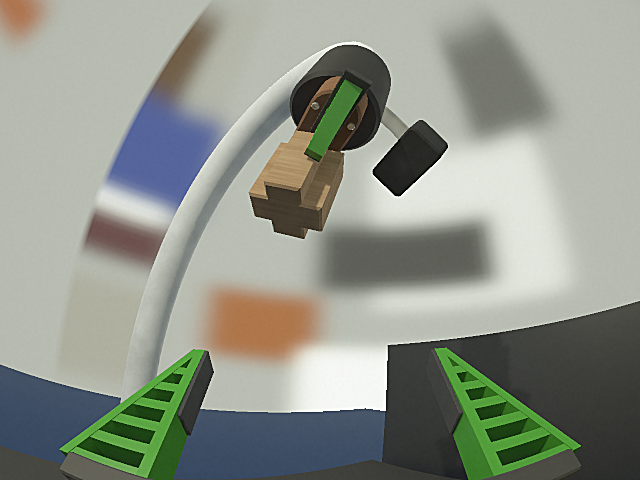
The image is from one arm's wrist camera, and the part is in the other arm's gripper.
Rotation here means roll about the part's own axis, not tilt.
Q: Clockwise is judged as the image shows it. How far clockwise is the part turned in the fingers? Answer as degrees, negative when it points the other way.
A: -26
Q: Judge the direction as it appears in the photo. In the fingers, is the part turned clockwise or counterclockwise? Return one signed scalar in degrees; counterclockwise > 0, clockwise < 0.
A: 26
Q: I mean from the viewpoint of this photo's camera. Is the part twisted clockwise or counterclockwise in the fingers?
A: Counterclockwise
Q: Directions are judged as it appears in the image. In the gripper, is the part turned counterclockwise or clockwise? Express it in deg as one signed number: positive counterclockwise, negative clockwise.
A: 26
